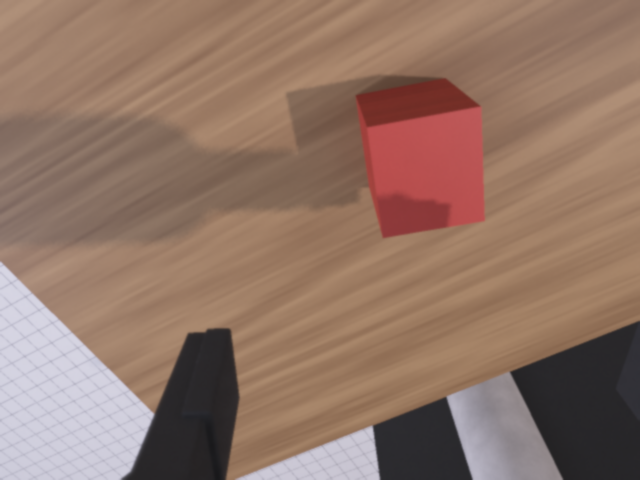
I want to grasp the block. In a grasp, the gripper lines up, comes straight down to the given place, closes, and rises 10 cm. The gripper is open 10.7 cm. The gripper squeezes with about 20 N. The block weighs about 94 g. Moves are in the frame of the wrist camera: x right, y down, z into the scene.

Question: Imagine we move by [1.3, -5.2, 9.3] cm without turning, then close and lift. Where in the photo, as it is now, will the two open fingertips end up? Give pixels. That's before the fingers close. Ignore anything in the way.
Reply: [297, 200] and [530, 194]

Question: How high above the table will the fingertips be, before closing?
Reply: 2.2 cm

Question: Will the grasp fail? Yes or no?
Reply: No
